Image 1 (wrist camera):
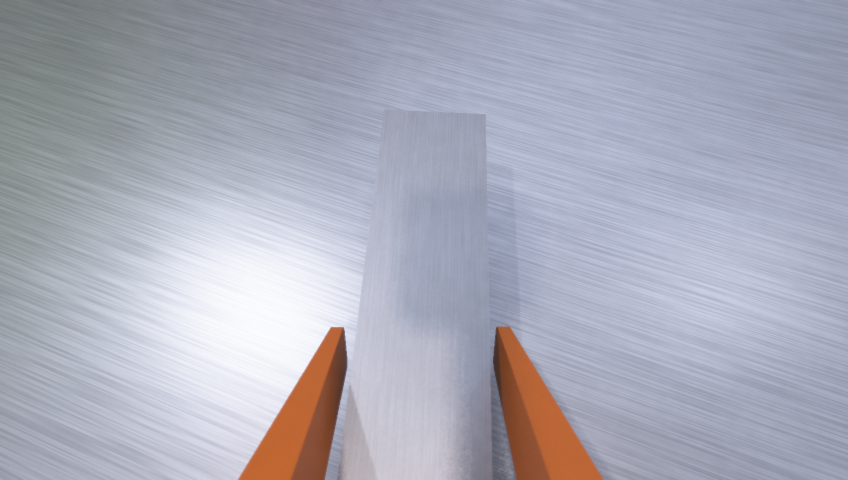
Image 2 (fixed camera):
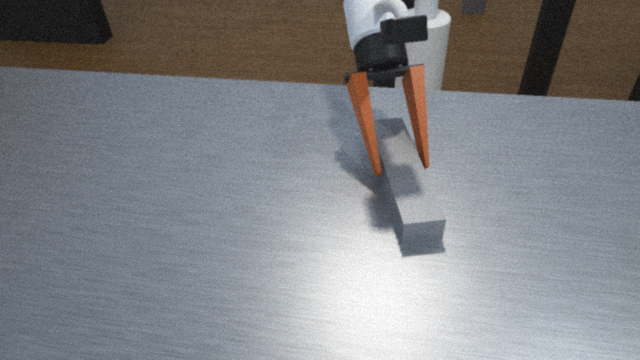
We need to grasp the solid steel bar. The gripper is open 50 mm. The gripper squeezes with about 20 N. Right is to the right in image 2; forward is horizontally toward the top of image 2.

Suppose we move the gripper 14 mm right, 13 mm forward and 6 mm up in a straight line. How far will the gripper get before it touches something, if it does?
About 6 mm
